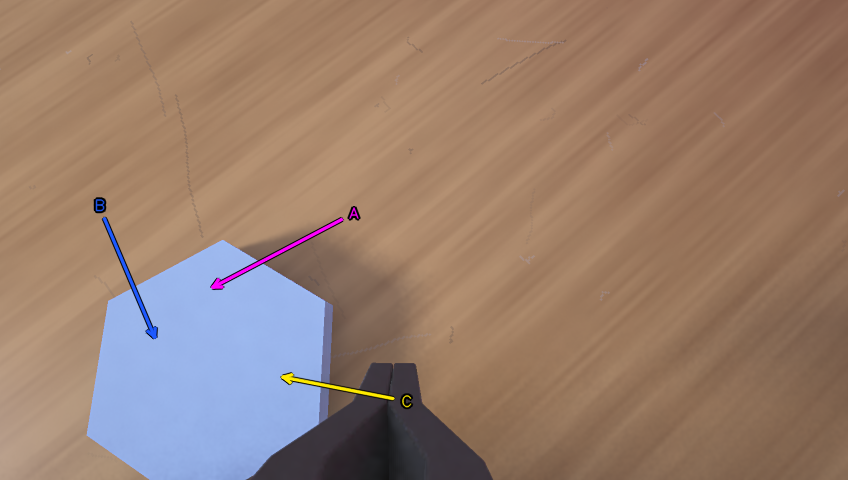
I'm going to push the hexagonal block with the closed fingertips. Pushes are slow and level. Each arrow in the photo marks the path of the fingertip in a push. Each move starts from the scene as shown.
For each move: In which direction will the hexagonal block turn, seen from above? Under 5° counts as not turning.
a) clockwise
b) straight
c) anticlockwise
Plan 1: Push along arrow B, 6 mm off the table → c
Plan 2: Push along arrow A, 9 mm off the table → c
